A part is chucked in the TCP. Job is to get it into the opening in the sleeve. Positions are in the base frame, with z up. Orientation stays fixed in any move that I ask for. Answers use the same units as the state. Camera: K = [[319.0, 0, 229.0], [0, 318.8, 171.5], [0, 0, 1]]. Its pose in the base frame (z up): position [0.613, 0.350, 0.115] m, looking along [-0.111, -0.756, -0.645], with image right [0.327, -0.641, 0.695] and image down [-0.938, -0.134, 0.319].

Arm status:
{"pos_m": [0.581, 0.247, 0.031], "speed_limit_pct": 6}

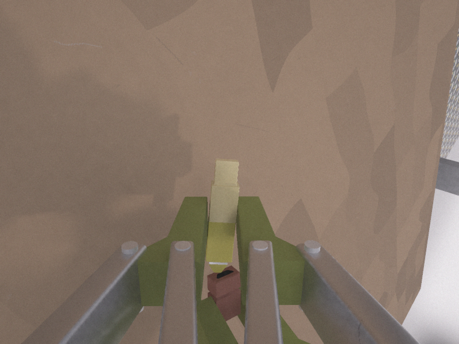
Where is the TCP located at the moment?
[0.581, 0.247, 0.031]
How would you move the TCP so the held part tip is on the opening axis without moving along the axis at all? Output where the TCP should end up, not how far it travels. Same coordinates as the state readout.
[0.582, 0.244, 0.031]
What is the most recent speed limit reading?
6%
